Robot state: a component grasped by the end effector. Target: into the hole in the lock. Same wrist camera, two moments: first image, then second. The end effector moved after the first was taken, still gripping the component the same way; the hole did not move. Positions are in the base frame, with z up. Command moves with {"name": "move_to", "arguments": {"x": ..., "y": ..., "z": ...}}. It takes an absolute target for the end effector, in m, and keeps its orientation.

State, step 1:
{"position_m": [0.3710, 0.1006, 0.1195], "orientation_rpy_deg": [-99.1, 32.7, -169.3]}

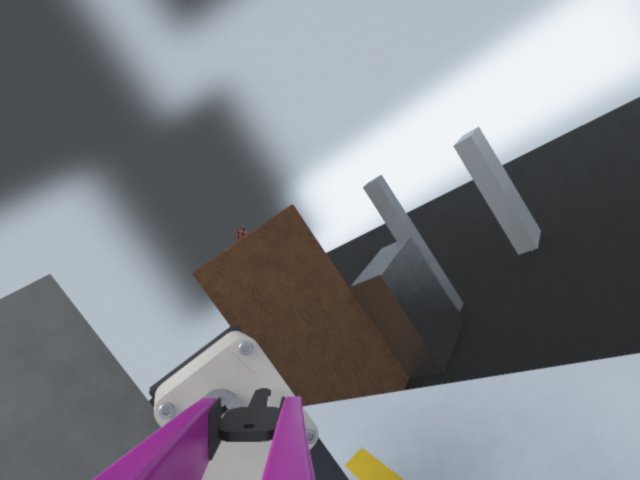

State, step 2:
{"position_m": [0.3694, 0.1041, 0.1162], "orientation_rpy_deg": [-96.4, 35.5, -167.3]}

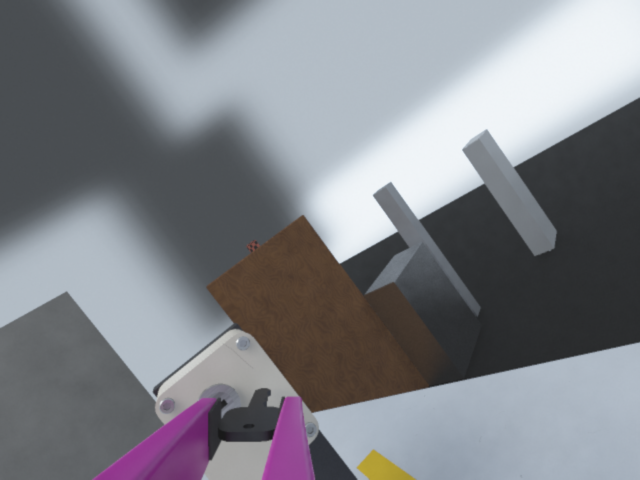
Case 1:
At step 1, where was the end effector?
[0.3710, 0.1006, 0.1195]
